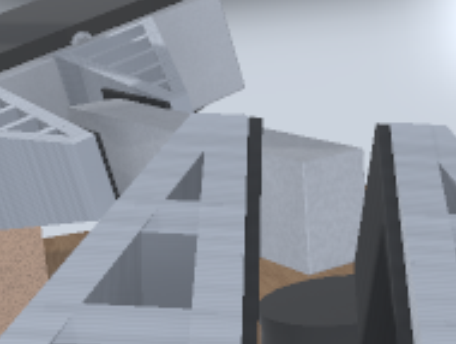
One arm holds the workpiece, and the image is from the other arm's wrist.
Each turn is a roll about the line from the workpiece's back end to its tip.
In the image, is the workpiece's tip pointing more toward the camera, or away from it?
toward
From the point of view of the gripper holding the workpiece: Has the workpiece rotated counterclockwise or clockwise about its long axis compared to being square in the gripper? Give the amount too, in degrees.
counterclockwise, 13.0°
